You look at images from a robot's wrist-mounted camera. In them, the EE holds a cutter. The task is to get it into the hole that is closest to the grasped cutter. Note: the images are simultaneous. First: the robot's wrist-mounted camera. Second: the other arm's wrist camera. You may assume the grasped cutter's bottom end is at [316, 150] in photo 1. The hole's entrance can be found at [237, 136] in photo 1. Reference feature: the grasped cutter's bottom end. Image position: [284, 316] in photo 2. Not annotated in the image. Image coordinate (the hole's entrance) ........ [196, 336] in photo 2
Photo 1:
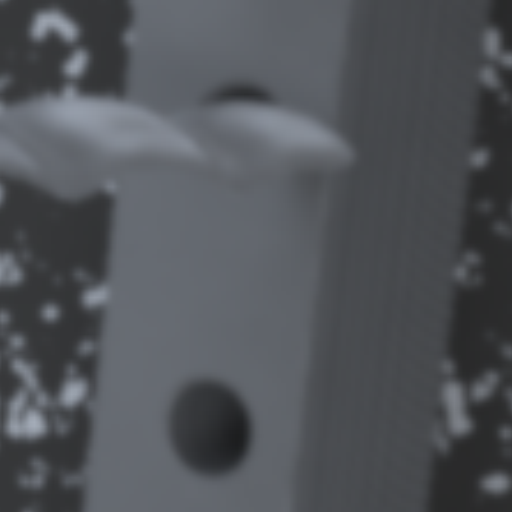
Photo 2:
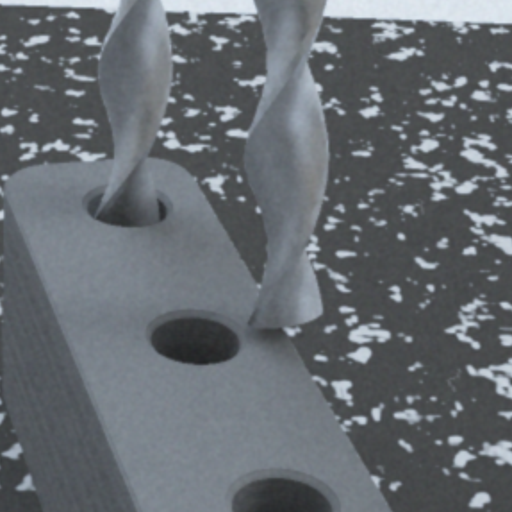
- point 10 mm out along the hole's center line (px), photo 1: [190, 133]
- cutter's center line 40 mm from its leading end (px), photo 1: [69, 148]
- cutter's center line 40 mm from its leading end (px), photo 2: [286, 27]
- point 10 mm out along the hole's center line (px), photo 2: [202, 268]
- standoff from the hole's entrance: 2 mm
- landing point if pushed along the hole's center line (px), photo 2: [283, 330]
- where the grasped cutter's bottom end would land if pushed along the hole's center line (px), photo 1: [326, 150]
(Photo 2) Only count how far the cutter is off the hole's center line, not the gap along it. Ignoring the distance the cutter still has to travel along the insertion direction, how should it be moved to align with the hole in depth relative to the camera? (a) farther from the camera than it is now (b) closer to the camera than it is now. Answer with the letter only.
b
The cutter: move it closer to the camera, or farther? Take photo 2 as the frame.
Closer
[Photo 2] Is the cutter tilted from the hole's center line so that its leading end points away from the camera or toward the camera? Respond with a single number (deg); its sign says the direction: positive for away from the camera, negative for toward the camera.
4
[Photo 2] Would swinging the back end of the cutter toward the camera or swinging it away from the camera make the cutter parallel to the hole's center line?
away
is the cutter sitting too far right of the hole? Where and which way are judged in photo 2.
yes
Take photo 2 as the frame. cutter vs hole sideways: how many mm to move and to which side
11 mm, left
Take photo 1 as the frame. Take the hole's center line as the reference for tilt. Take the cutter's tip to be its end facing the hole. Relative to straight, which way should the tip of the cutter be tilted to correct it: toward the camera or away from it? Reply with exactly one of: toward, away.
away
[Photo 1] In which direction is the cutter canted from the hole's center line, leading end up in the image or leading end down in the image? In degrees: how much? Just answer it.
up, 1°
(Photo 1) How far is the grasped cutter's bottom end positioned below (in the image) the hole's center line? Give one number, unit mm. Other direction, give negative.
1
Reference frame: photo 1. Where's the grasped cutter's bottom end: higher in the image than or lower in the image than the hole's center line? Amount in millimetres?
lower, 1 mm
